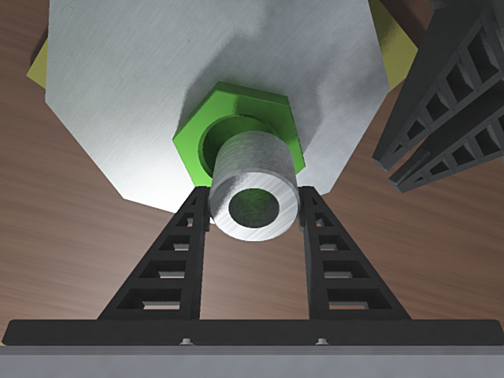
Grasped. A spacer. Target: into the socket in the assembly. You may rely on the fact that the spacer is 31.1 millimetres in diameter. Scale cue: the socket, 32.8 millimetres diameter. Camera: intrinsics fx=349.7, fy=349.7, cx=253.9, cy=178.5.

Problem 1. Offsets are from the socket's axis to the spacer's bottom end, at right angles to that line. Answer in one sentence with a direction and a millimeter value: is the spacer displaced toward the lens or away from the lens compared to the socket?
It is displaced 0.8 mm toward the lens.

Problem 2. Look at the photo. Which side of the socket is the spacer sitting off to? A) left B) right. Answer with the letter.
B

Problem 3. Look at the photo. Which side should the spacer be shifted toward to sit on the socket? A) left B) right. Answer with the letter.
A
